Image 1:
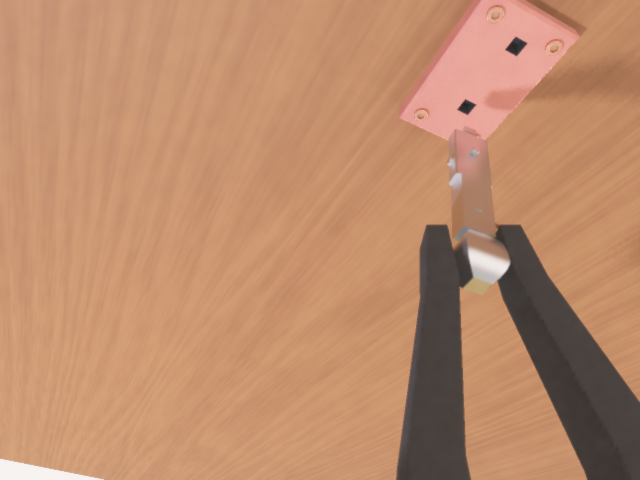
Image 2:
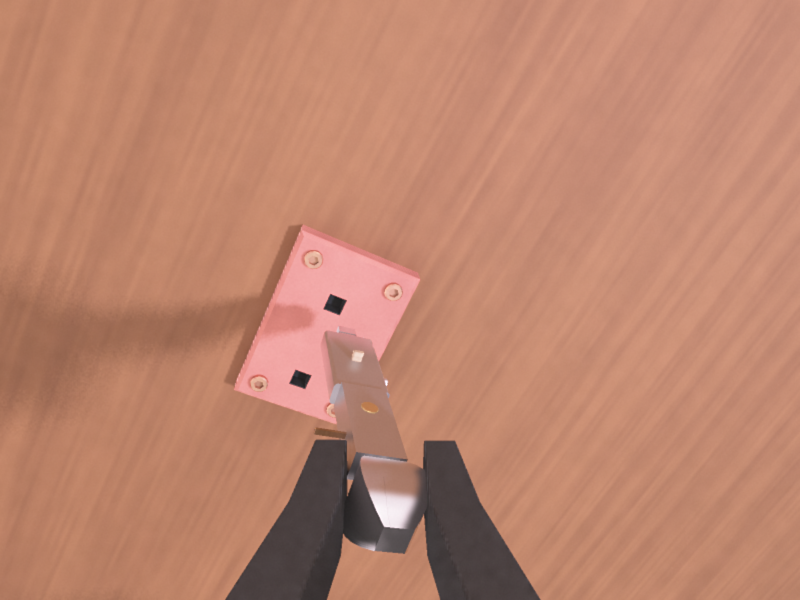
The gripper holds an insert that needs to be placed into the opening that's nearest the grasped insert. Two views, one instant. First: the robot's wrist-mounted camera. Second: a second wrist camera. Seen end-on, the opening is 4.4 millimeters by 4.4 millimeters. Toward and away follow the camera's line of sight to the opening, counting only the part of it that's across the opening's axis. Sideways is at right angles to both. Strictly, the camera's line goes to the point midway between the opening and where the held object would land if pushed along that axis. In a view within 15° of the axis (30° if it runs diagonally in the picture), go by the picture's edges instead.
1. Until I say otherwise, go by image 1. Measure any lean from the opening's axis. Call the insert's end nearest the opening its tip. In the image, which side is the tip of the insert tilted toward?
Right
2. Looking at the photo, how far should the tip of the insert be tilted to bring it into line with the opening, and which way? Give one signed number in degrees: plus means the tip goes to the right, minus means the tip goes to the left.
-4°
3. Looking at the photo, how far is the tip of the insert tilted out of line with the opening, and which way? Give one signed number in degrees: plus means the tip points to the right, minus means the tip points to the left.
4°
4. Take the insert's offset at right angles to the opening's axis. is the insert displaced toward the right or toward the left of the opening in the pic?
toward the left
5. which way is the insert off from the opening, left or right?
left
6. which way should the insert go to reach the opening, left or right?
right
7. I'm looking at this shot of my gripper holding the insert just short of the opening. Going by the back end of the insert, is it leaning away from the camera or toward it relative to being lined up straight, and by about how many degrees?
Toward the camera, 4°
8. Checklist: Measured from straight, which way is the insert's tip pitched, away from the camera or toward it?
The tip is pitched 4° away from the camera.
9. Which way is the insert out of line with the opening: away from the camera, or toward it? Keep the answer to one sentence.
It is out of line toward the camera.
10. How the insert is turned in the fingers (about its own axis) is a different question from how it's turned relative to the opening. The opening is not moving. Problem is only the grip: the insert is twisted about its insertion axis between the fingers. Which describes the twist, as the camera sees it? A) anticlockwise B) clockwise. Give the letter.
B
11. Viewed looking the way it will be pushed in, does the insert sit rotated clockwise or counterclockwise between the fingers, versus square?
clockwise
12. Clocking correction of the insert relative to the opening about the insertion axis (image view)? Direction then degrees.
CW 7 deg
